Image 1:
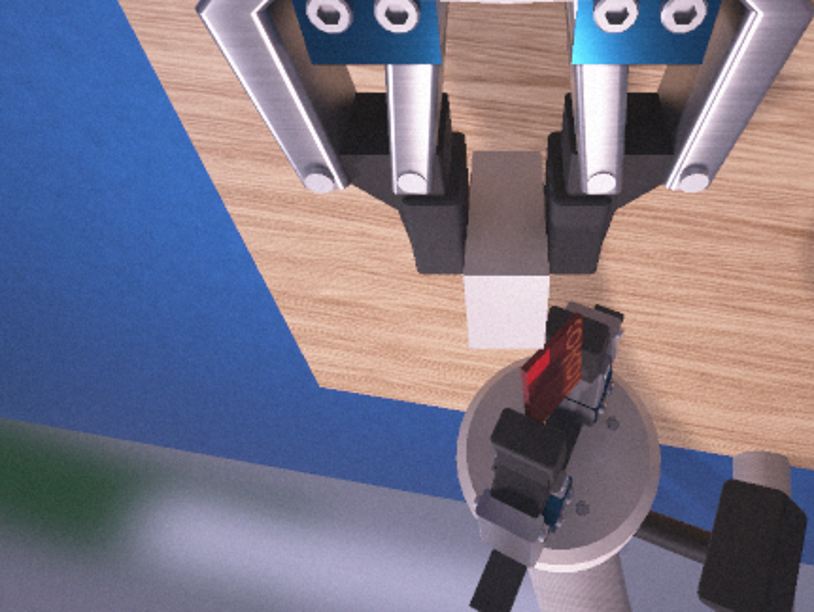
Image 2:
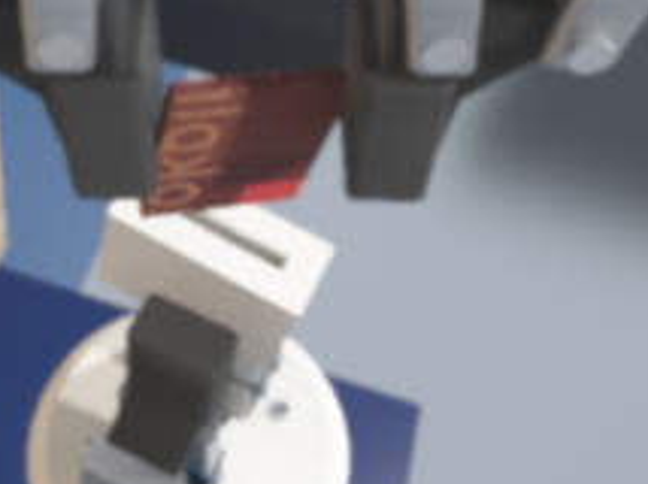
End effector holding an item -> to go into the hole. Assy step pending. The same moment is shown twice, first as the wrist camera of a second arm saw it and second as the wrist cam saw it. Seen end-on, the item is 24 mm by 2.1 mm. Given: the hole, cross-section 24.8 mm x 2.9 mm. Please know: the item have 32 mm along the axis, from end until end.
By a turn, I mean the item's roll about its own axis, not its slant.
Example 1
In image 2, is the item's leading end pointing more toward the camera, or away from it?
away
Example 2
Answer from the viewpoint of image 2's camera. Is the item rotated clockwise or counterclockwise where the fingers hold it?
counterclockwise
